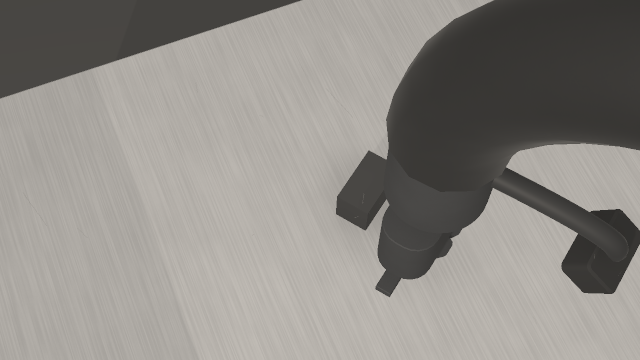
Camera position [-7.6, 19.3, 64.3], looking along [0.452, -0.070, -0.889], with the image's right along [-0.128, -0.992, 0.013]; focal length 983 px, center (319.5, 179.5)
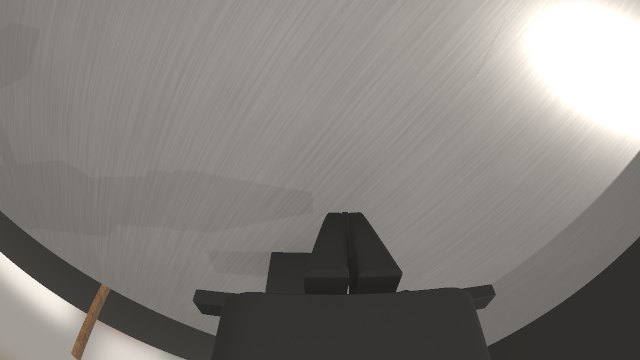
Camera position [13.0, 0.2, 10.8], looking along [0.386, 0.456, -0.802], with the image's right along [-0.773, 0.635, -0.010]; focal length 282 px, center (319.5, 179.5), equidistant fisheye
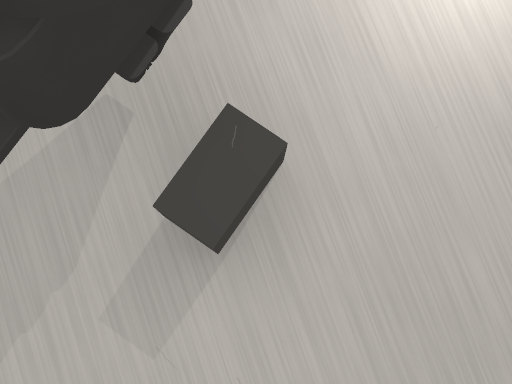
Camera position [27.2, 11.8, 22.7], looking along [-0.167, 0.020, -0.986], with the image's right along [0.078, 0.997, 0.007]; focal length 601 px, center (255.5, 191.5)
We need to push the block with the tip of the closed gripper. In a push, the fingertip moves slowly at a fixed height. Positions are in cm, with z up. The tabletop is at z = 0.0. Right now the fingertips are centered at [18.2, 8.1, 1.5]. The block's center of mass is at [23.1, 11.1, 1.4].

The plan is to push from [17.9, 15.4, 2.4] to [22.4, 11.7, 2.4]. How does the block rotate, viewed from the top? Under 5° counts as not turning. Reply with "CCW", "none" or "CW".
none
